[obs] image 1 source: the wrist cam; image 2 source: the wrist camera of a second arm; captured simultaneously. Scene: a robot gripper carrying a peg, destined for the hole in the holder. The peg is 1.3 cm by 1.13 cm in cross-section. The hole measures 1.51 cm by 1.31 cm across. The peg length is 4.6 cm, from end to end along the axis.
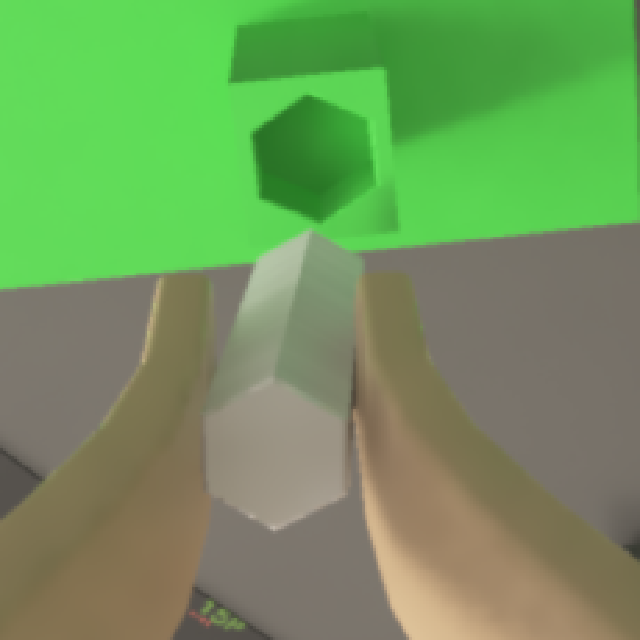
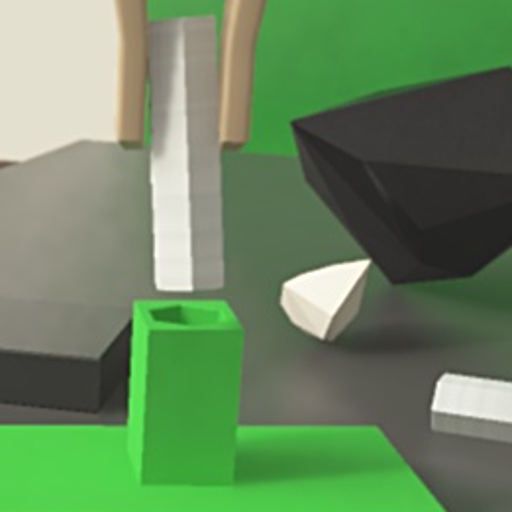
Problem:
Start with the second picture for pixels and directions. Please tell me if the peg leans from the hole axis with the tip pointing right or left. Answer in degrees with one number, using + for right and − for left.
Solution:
5.3

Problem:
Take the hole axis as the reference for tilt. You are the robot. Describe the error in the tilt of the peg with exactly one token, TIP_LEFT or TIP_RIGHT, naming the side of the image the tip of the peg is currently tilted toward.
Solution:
TIP_RIGHT

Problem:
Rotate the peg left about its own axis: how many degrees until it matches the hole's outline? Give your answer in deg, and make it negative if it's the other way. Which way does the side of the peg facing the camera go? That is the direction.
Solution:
-5.7

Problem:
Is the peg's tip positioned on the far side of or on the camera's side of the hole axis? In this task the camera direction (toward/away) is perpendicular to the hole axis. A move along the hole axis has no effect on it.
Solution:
Camera's side

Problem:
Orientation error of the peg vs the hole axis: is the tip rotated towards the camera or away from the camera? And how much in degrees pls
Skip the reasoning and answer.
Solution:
6.3° towards
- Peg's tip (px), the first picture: (311, 286)
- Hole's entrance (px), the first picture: (315, 159)
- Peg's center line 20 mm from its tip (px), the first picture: (298, 346)
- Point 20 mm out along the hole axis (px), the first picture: (320, 222)
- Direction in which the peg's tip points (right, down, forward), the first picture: [0.08, -0.25, 0.97]
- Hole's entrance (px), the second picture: (187, 314)
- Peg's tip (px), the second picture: (189, 287)
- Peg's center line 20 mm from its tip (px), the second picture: (185, 173)
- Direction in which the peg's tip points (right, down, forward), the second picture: [0.08, 0.97, 0.21]
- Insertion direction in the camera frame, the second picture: [0.01, 0.94, 0.33]
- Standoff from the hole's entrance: 8.3 mm
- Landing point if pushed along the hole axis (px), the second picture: (187, 332)
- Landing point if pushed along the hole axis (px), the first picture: (309, 257)

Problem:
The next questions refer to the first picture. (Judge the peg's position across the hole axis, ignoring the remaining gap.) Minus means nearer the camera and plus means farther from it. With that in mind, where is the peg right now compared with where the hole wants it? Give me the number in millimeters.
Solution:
+11.7 mm

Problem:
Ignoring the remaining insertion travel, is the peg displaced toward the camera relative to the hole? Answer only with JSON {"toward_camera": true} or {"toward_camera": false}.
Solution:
{"toward_camera": false}
